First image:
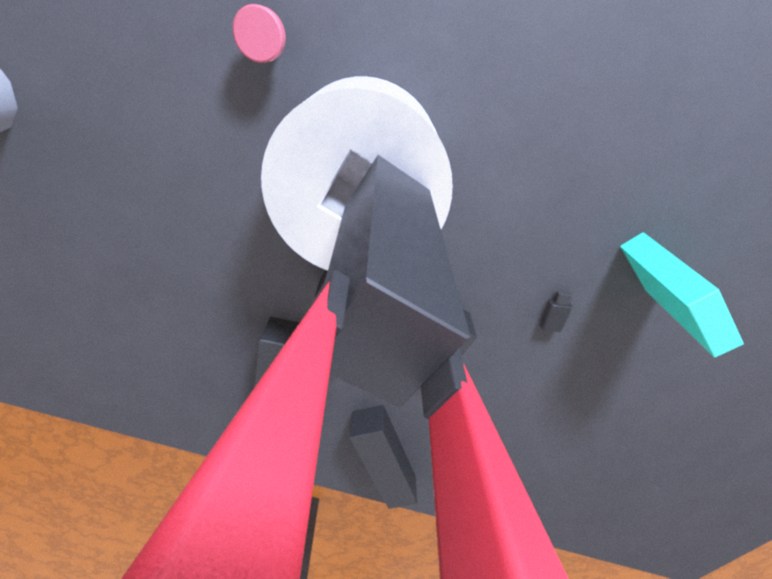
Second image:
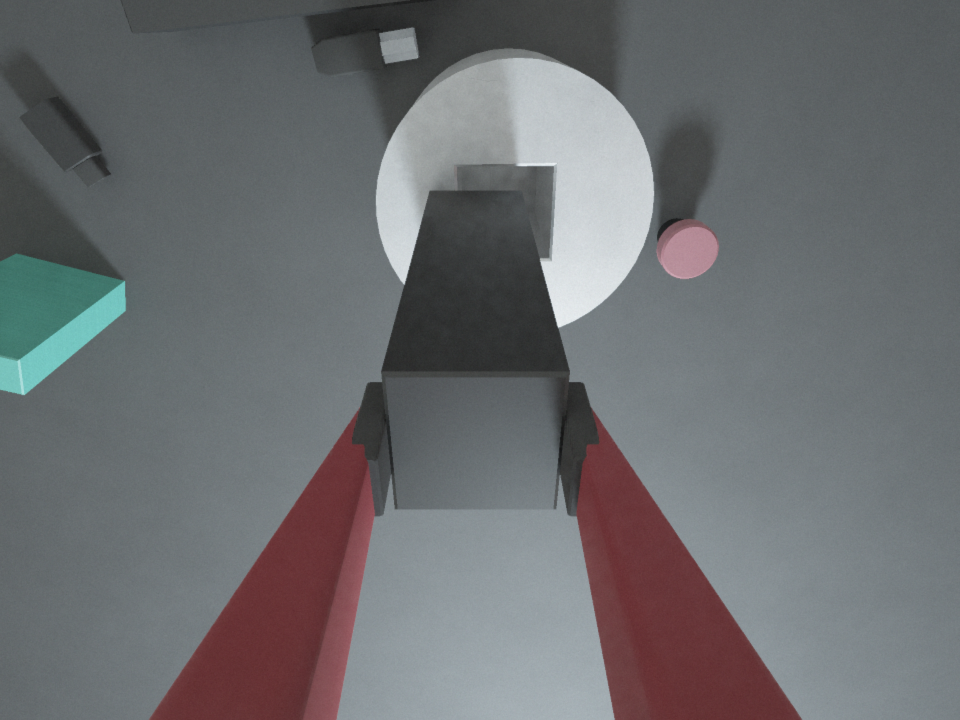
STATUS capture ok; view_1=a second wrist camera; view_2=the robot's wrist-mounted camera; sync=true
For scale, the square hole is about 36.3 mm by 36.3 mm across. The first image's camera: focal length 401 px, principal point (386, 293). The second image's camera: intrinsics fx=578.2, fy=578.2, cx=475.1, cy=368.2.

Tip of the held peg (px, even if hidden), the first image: (386, 197)
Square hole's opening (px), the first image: (362, 196)
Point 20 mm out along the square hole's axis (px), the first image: (360, 209)
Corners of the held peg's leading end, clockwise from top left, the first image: (378, 156), (427, 189), (394, 235), (346, 205)
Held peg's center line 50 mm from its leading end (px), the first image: (386, 233)
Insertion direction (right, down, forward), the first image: [0.01, -0.53, 0.85]
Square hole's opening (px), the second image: (505, 215)
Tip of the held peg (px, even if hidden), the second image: (475, 234)
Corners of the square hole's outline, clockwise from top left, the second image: (456, 167), (554, 165), (549, 259), (459, 260)
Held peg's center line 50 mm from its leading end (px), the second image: (475, 284)
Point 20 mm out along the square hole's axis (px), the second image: (507, 231)
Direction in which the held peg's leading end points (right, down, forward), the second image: [0.00, -0.52, 0.86]
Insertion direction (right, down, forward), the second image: [0.00, -0.52, 0.86]
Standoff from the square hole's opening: 1.0 mm
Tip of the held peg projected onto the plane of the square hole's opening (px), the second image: (475, 233)
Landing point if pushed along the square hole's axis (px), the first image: (386, 197)
